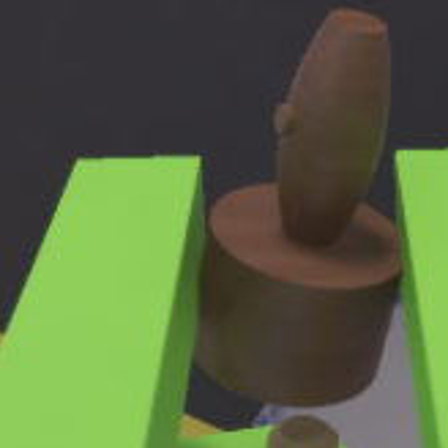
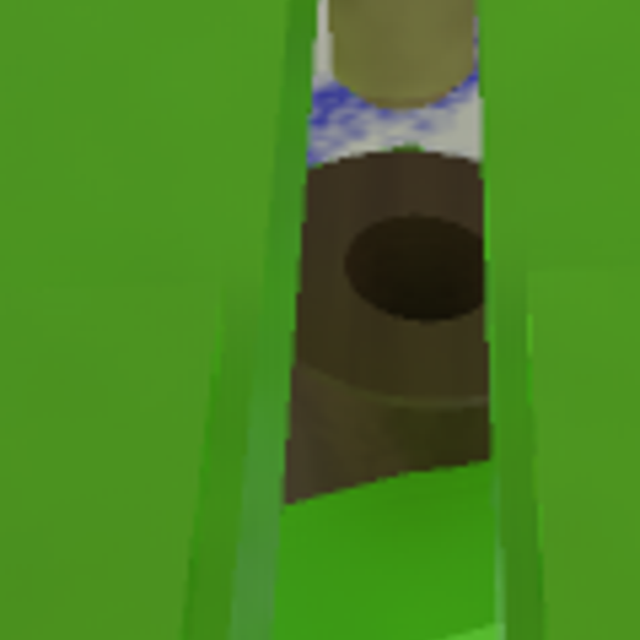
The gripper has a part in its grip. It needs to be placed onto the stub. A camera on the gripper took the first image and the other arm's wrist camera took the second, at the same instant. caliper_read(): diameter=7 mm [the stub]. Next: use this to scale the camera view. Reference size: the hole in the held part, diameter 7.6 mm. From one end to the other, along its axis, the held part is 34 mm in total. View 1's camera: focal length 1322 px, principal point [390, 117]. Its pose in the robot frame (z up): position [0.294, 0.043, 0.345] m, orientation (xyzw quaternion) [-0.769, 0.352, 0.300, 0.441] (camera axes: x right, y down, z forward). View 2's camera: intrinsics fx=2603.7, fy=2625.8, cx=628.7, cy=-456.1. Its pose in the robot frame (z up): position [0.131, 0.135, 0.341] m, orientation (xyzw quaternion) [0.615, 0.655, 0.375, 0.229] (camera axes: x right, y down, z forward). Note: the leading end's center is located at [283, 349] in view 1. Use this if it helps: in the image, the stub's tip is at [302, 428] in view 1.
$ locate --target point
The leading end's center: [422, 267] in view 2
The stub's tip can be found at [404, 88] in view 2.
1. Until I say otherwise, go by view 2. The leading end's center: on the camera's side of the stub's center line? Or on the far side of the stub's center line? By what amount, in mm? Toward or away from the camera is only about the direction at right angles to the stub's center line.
Camera's side, 2 mm

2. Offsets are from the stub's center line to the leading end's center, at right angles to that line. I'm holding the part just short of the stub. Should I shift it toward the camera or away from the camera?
I should shift it away from the camera.

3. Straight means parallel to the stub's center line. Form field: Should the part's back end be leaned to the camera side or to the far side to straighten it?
The back end should be leaned 9.5° to the camera side.
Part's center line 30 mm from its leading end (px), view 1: [348, 62]
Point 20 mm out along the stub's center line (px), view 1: [301, 243]
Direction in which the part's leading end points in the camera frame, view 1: [-0.22, 0.89, 0.39]
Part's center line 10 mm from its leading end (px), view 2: [400, 423]
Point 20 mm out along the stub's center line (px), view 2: [412, 447]
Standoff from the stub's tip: 9 mm
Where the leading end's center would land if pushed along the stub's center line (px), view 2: [418, 104]
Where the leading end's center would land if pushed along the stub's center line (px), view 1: [284, 427]
